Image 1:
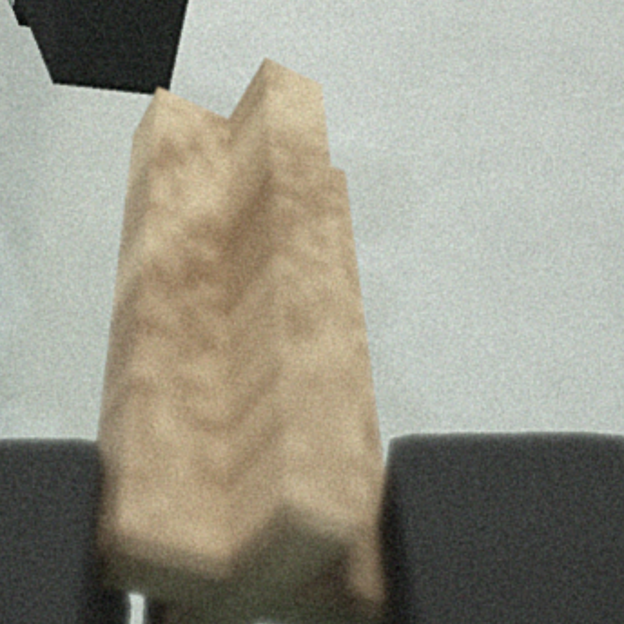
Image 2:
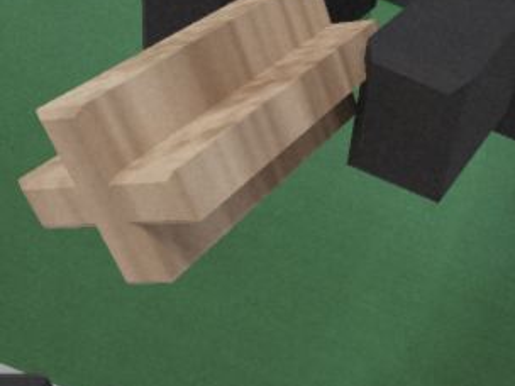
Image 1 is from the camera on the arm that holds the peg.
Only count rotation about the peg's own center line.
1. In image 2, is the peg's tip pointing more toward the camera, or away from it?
toward
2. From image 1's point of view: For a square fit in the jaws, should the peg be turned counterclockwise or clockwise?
counterclockwise
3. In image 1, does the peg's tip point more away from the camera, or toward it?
away
